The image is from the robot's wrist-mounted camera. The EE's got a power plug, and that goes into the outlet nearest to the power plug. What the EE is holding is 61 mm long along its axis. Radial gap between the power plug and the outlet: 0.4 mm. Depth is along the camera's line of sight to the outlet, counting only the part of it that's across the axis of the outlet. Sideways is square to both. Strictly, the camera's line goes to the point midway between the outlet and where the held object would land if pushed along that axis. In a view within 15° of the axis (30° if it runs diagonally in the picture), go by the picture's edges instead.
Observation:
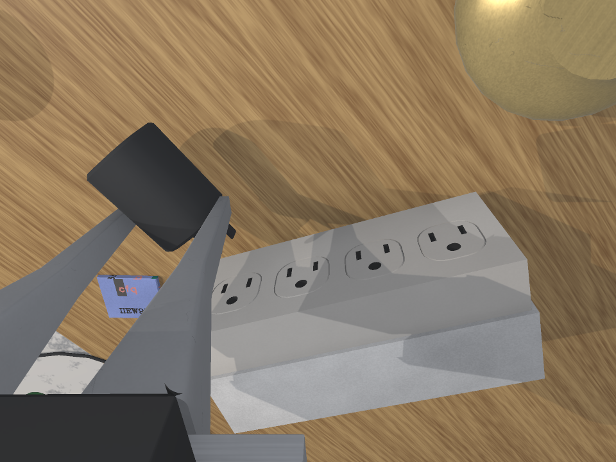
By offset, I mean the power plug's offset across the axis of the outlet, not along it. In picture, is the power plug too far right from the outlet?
Yes

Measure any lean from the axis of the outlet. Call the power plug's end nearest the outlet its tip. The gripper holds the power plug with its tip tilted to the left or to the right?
The tip is tilted to the right.

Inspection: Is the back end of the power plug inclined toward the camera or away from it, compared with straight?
The back end is inclined 9° away from the camera.

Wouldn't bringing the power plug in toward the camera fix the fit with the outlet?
Yes

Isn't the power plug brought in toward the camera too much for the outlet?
No

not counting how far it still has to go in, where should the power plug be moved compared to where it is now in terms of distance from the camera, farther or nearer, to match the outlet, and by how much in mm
nearer, 10 mm
